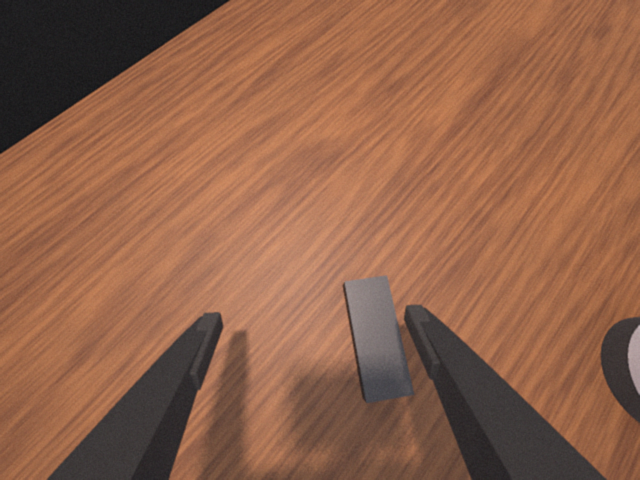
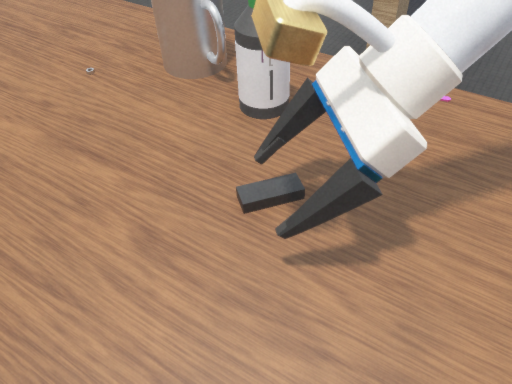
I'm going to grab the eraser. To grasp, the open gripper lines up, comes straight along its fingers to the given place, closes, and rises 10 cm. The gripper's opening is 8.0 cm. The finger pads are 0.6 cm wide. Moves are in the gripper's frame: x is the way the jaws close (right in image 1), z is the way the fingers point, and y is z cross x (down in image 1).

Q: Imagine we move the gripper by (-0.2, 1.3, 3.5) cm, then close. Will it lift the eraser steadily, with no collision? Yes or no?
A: No

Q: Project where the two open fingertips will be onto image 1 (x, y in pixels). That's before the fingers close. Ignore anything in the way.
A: (239, 293) and (379, 288)

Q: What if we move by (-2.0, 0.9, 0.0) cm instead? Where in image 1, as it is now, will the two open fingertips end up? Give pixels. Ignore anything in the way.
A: (180, 336) and (358, 328)

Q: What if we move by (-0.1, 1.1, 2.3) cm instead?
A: (236, 305) and (387, 299)

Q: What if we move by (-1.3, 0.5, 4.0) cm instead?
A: (218, 278) and (359, 273)

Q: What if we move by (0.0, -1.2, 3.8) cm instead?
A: (237, 252) and (385, 248)

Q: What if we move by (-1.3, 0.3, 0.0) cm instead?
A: (193, 325) and (374, 318)

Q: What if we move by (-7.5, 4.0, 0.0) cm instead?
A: (81, 389) and (245, 381)
